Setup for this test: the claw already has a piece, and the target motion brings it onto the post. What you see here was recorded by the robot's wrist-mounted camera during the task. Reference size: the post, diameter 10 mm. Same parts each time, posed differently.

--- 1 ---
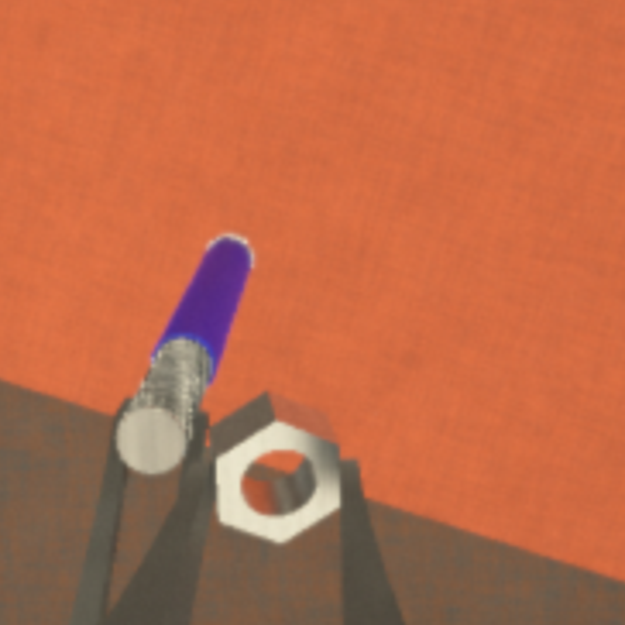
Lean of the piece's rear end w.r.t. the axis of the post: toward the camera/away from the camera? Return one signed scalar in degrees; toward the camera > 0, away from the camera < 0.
-8
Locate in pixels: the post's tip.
[151, 441]
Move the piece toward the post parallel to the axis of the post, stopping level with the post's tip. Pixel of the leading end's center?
[270, 442]

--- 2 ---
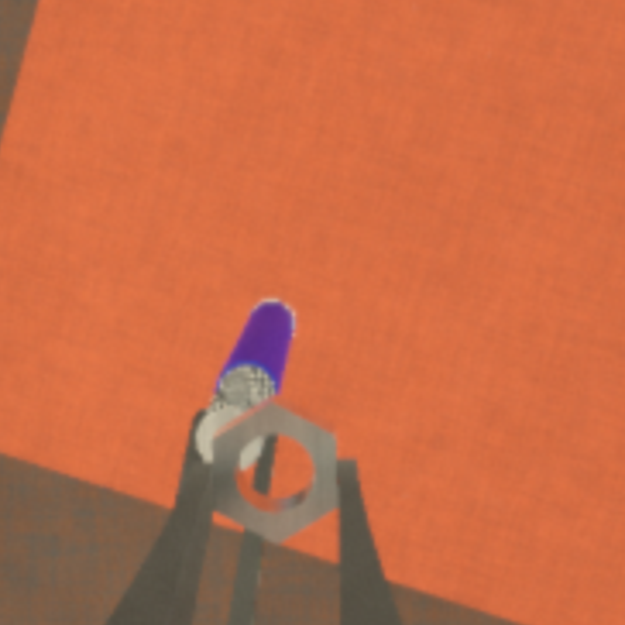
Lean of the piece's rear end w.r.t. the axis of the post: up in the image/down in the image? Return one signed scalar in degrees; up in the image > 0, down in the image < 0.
3
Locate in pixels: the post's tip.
[229, 440]
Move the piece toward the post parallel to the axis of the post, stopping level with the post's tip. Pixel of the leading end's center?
[281, 441]

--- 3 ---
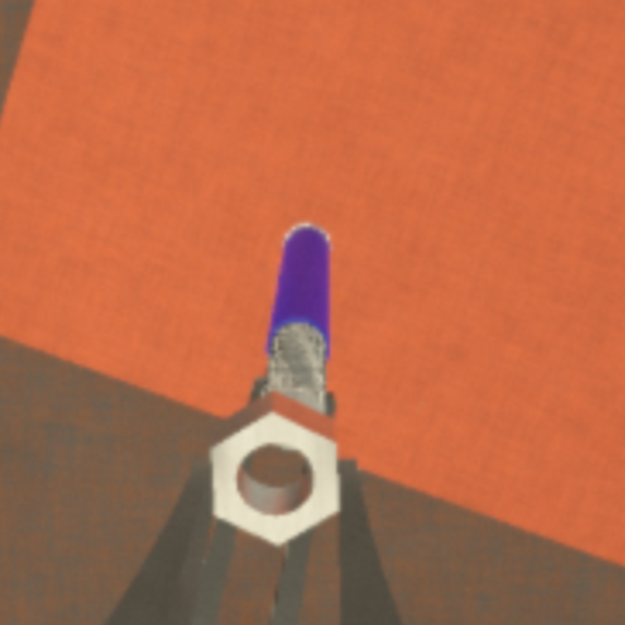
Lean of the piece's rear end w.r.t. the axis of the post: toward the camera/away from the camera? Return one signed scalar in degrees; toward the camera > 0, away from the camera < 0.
-3
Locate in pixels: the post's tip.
[292, 419]
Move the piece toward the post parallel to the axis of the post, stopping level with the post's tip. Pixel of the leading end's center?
[279, 423]
